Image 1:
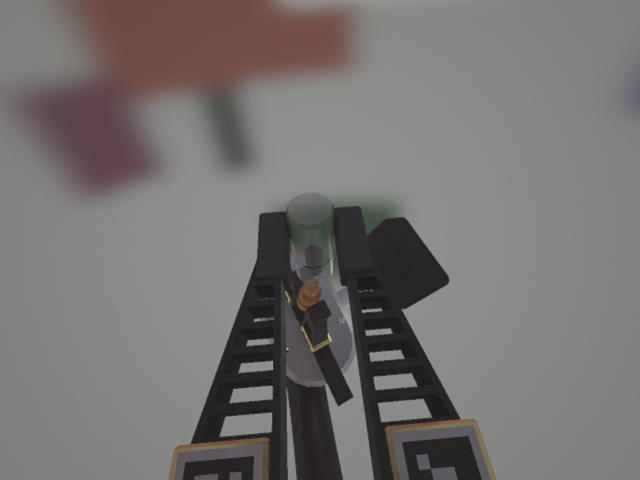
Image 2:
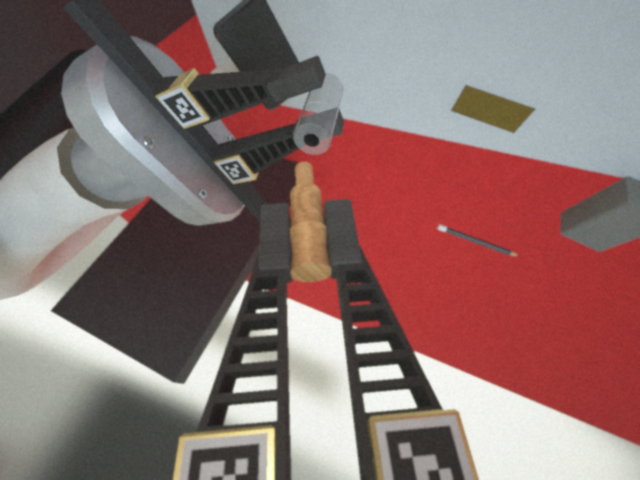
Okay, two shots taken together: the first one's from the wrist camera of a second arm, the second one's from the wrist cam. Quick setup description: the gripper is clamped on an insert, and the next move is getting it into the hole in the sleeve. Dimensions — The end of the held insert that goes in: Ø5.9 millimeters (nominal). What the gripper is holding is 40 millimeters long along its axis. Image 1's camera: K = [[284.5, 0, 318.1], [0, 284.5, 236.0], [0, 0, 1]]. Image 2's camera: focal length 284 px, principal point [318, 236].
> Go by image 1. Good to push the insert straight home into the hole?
No. Tilt the insert's rear end 6° right and 14° to the near side, pivoting on its tip. Shift the insert 1.3 mm right and 0.6 mm to the far side. Then push it straight in.
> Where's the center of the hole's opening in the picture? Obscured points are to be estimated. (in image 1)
[314, 268]
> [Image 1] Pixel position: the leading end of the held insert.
[312, 285]
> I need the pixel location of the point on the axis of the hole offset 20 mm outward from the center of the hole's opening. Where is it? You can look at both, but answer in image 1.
[316, 291]
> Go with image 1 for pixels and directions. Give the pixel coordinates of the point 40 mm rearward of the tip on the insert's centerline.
[307, 300]
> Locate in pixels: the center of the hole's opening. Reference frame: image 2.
[311, 140]
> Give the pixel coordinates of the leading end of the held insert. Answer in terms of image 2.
[303, 167]
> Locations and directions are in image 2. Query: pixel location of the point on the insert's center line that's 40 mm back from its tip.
[311, 272]
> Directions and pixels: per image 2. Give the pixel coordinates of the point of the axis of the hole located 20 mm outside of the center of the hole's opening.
[299, 179]
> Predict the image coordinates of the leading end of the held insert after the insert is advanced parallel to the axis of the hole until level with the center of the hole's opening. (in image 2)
[311, 143]
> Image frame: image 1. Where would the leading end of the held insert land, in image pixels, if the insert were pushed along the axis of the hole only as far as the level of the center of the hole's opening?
[311, 270]
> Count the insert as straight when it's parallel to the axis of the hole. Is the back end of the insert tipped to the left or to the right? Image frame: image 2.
right
